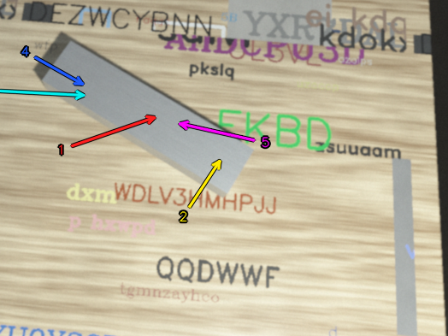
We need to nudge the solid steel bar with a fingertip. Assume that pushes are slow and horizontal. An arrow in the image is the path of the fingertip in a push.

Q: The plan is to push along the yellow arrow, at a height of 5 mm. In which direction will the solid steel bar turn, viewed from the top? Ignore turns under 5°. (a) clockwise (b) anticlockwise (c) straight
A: b
